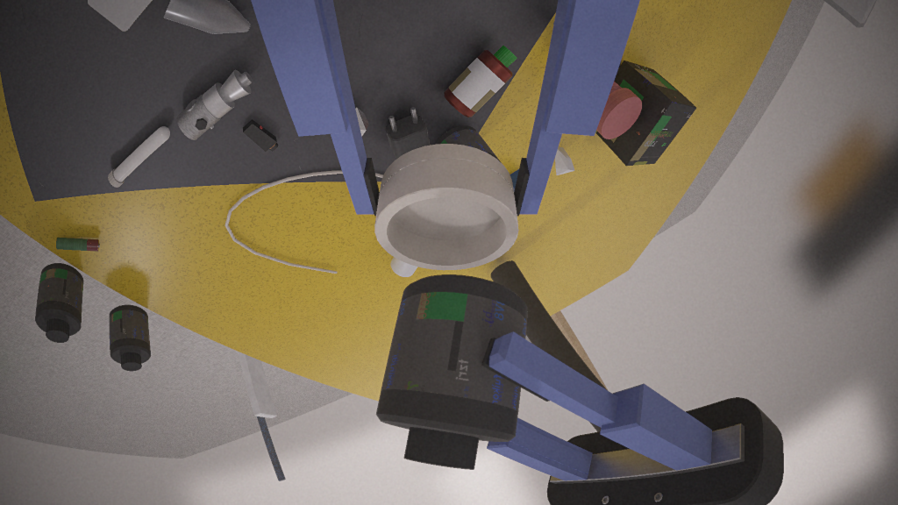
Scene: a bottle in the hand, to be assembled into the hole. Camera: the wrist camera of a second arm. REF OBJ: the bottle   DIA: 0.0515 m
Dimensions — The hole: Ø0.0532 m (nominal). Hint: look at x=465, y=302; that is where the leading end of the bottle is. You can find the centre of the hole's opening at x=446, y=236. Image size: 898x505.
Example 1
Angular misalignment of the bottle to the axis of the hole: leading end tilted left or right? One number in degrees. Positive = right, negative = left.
9
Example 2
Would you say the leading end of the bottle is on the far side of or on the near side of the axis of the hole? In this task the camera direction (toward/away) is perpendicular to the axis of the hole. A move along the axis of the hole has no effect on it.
far side
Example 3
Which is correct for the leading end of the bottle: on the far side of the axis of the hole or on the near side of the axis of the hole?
far side
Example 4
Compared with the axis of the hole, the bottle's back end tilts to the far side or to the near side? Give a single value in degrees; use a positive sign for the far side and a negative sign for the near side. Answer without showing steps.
1
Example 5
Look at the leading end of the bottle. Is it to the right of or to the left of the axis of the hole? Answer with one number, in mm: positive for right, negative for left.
8
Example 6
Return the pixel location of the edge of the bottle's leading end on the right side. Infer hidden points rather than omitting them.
x=522, y=309
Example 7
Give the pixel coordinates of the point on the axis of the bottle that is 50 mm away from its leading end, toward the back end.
x=445, y=423
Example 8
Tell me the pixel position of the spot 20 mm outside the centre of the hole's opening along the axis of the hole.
x=446, y=276
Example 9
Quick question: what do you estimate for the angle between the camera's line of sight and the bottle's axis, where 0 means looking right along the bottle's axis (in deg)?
67°
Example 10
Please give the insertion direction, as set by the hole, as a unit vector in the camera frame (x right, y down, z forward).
[0.00, -0.85, 0.52]
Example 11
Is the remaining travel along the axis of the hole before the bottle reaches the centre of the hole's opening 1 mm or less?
no
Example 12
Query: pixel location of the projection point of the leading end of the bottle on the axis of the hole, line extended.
x=446, y=298
